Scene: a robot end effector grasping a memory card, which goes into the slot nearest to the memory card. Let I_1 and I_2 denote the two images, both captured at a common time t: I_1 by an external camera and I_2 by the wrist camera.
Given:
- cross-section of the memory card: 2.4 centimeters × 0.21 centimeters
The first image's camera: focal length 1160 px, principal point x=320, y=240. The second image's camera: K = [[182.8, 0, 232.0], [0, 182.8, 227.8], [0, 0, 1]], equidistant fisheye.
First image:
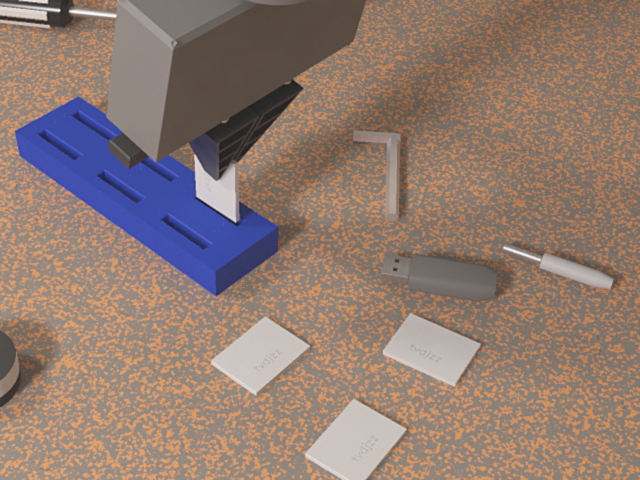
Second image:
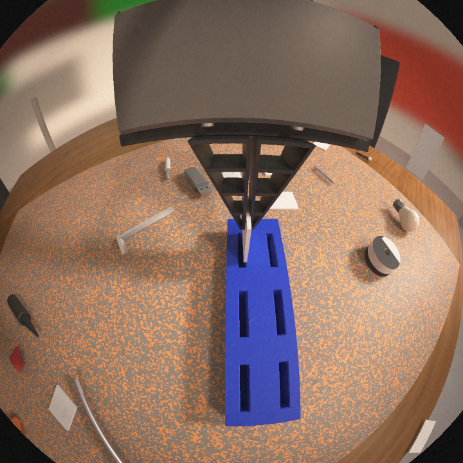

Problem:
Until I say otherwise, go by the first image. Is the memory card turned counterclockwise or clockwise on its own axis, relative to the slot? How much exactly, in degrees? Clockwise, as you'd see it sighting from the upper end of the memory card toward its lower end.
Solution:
0°

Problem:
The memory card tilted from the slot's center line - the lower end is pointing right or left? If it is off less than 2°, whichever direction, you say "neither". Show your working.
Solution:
Lower end at x=217, y=208
10 mm back along its center line: x=217, y=190
If it were straight, that would be at x=217, y=190
The difference has a component of 0.0 px right
At about 2.37 px/mm, that's 0.0 / 2.37 = 0.0 mm
Its upper end leans asin(0.0 / 10) = 0° that way
Answer: neither

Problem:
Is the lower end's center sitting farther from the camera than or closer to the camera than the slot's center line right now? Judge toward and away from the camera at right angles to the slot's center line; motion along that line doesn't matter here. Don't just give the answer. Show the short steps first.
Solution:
The first image: lower end at x=217, y=208, slot at x=219, y=208
The second image: lower end at x=244, y=246, slot at x=241, y=248
Let g be the gap along the axis, d the offset away from the first image's camera, and s the offset to the right in the first image
s ≈ -0.7 mm
In the first image it looks 0.2 mm out along the axis: 0.74 g + 0.67 d = 0.2
In the second image it looks 2.0 mm out along the axis: 0.54 g - 0.66 d + 0.52 s = 2.0
Solving: g = 2.0 mm, d = -1.9 mm
Answer: Closer

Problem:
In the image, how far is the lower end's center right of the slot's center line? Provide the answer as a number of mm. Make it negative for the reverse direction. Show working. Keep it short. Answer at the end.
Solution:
Lower end at x=217, y=208, slot at x=219, y=208
Gap along the axis ≈ 1.9 mm
Pushed straight in, it lands at x=217, y=211
Its miss has a component of 1.7 px left
Scale that way ≈ 2.33 px/mm
Offset = 1.7 / 2.33 = 0.7 mm
Answer: -0.7
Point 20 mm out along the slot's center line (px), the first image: x=218, y=173
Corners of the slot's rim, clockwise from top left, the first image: x=194, y=197, x=201, y=192, x=244, y=220, x=237, y=225
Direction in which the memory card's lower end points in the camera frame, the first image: [-0.04, 0.73, 0.69]
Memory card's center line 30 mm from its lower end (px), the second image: x=247, y=213
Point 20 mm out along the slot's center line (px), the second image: x=243, y=229
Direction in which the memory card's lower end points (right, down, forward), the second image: [0.00, 0.63, 0.77]
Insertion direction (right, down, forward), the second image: [0.00, 0.63, 0.77]
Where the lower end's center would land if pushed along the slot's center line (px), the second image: x=244, y=247
